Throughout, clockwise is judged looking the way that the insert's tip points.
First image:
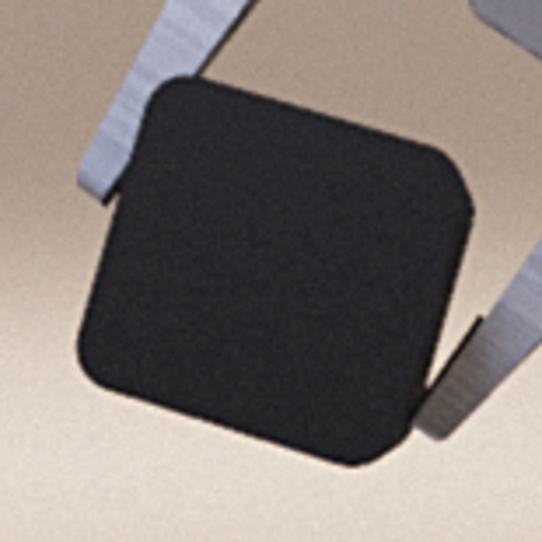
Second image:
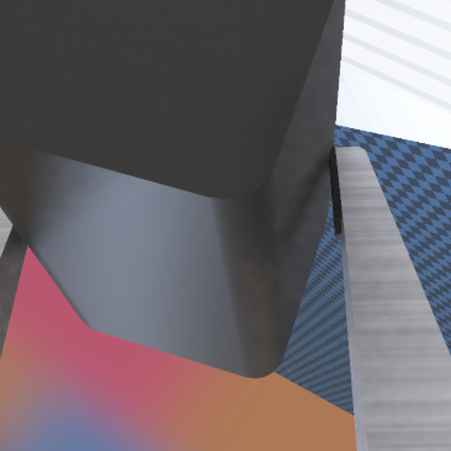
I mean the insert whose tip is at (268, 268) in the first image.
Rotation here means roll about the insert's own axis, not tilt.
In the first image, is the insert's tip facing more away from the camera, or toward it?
Toward

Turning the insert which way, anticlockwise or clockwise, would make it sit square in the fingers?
Anticlockwise
